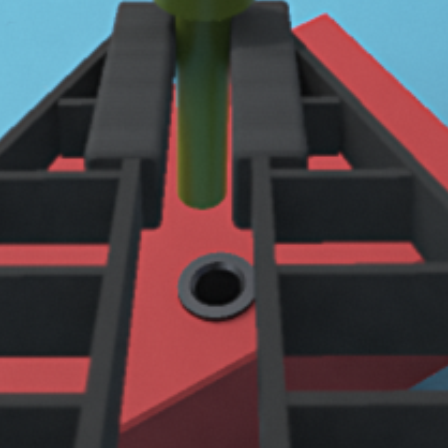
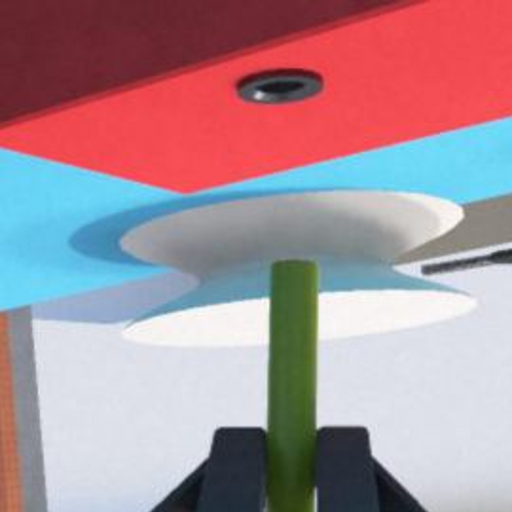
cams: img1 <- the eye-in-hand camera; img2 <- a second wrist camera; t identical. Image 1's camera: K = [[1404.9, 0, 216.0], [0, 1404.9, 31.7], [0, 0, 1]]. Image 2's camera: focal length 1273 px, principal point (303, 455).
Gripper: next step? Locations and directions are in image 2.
Swing the grasped rod's back end 6 degrees right, pivoting on its tip. Shift the grasped rod 4.0 mm to the far side. Then guide it straight in.

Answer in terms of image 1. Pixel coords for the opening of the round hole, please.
(217, 283)

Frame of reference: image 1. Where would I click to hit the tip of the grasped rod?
(201, 192)

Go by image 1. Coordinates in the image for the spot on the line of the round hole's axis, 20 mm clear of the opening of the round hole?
(204, 191)

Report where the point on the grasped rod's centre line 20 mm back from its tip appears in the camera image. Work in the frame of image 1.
(203, 82)

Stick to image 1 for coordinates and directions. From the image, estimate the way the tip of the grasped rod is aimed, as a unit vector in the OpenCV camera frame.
[-0.01, 0.75, 0.67]

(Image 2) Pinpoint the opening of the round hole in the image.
(280, 91)

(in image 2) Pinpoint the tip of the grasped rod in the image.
(294, 264)

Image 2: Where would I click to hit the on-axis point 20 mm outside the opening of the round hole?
(293, 237)

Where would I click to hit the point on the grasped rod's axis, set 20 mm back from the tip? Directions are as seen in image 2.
(291, 415)

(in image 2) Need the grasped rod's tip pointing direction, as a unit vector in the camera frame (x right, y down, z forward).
[0.02, -1.00, 0.03]

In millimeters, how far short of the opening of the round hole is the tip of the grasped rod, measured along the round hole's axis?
24.3 mm

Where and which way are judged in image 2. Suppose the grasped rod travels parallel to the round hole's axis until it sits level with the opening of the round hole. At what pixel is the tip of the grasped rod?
(278, 81)

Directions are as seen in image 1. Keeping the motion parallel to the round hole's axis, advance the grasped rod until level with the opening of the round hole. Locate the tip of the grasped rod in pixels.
(218, 306)

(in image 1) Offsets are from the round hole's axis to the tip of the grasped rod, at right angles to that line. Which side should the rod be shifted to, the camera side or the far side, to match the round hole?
The far side, 4.0 mm.
